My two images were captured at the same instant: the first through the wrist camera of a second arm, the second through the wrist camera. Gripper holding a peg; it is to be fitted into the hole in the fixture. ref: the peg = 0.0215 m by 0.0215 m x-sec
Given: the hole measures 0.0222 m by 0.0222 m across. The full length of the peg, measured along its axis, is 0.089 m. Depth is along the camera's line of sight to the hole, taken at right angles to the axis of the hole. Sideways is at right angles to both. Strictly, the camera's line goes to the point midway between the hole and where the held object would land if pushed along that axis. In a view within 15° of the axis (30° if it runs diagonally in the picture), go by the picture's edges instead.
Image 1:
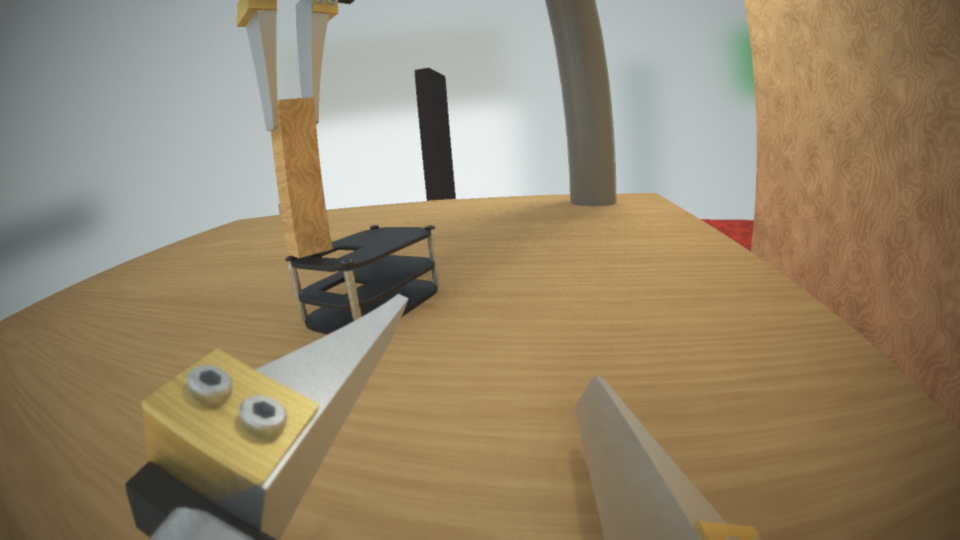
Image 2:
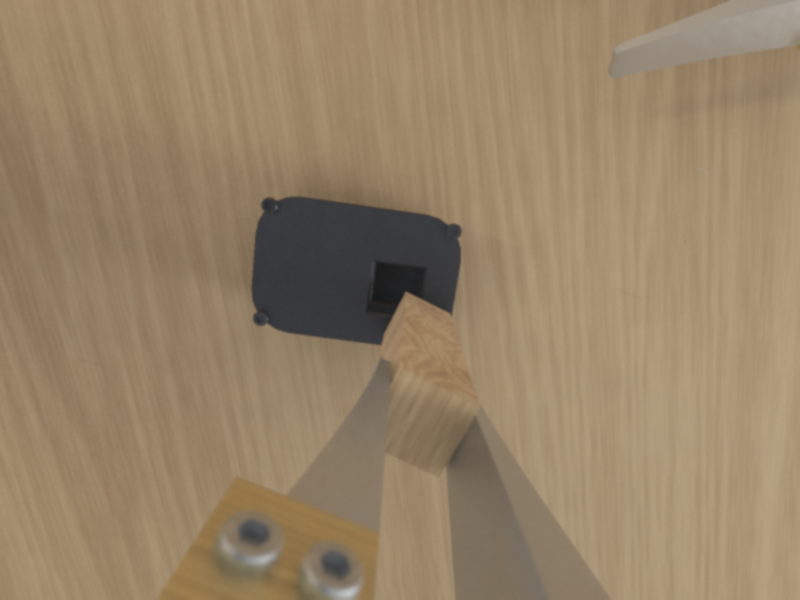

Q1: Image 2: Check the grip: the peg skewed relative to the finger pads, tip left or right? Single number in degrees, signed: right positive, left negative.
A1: 0
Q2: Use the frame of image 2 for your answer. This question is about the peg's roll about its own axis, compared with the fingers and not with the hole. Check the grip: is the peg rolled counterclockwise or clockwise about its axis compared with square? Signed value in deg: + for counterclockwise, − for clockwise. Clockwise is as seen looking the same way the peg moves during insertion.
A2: -3
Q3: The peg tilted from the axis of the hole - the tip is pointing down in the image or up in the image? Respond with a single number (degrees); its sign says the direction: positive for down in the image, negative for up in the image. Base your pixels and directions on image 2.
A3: -1
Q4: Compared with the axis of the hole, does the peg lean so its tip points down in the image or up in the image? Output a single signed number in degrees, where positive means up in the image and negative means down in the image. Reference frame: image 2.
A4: 1
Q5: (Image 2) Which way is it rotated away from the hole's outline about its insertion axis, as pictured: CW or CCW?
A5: CW
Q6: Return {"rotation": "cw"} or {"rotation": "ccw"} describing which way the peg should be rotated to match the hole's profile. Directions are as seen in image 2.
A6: {"rotation": "ccw"}
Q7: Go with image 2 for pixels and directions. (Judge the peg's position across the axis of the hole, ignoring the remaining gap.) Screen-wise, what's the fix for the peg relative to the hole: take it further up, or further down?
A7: Take it further up on the screen.
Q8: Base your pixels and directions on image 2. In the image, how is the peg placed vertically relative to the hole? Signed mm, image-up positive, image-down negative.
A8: -14.4 mm
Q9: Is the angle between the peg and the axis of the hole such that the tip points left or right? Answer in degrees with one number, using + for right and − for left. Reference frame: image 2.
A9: 2
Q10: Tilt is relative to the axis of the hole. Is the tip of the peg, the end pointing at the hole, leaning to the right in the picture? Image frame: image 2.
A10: Yes
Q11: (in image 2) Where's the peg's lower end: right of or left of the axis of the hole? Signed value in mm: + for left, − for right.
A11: -8.9
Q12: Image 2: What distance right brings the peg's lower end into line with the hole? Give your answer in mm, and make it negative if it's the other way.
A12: -8.9
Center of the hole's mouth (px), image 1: (337, 251)
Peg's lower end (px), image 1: (309, 251)
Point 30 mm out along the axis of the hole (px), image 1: (329, 201)
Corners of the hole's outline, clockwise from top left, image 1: (312, 255), (338, 245), (363, 246), (336, 257)
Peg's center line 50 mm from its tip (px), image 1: (297, 168)
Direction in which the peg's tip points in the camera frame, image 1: [0.09, 0.96, 0.27]
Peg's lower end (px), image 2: (416, 323)
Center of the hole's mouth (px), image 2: (396, 290)
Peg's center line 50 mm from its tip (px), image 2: (417, 365)
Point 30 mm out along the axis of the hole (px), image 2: (396, 305)
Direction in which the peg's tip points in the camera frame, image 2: [0.03, -0.22, 0.98]
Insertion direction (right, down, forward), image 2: [-0.01, -0.20, 0.98]
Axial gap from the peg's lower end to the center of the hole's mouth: 2.4 mm
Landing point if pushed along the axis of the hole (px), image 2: (416, 322)
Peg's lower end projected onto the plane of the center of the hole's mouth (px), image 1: (310, 255)
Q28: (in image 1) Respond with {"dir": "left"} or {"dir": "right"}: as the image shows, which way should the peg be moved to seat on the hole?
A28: {"dir": "right"}
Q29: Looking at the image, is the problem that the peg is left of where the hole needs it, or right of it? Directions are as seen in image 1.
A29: It's left of it.
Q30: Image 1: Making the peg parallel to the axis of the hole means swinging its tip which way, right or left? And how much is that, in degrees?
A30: Right, 1°
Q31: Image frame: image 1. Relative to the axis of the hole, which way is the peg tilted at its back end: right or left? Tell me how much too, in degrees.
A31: Right, 1°
